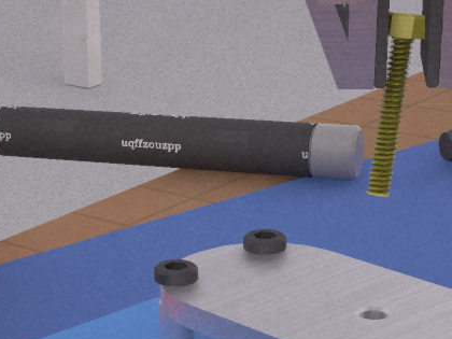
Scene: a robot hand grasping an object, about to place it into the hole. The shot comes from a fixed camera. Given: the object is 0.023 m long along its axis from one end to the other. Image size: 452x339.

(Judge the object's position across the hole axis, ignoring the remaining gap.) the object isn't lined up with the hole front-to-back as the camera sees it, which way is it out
forward, toward the camera

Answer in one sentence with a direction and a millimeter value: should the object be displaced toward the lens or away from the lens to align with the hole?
It should be displaced 1.2 mm away from the lens.

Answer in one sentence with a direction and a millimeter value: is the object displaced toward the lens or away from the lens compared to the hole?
It is displaced 1.2 mm toward the lens.

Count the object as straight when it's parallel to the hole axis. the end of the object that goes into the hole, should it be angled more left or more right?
right

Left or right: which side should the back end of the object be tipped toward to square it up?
Left

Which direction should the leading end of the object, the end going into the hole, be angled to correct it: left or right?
right

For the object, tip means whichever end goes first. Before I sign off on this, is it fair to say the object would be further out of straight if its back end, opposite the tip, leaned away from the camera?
Yes

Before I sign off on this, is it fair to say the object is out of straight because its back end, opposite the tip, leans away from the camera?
Yes
